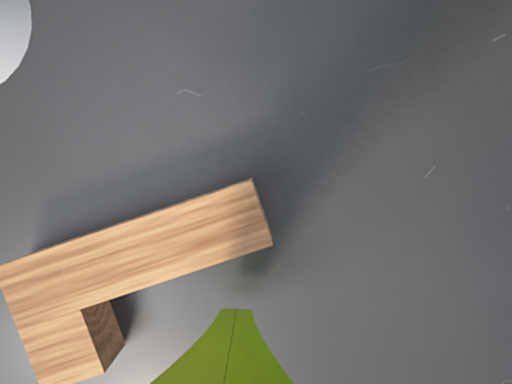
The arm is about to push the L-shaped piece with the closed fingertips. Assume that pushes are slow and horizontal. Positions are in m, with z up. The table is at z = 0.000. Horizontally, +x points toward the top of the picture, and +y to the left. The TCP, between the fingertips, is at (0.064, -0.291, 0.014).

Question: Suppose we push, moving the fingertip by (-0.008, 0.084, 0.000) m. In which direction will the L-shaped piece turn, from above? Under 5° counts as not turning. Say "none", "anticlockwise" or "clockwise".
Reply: clockwise

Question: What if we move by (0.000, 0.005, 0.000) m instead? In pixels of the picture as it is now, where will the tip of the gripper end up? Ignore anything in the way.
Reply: (223, 313)

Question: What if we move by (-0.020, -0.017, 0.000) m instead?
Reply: (277, 359)

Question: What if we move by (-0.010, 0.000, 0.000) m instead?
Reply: (236, 336)
